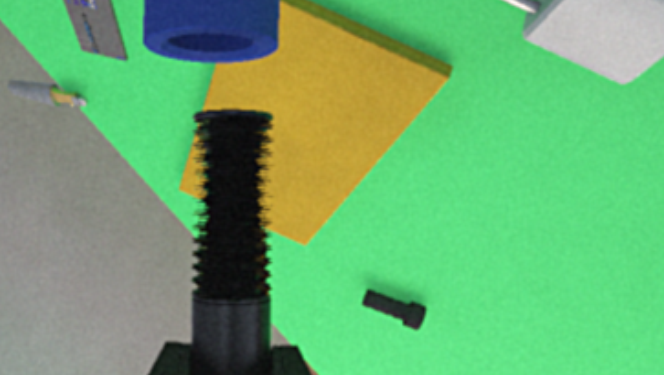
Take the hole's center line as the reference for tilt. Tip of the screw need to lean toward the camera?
No
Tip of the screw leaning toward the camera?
Yes
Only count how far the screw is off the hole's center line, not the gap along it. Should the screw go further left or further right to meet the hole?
left
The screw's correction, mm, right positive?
-5.6 mm
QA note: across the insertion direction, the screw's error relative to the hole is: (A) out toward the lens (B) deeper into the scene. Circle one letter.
A
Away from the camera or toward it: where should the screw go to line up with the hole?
Away from it
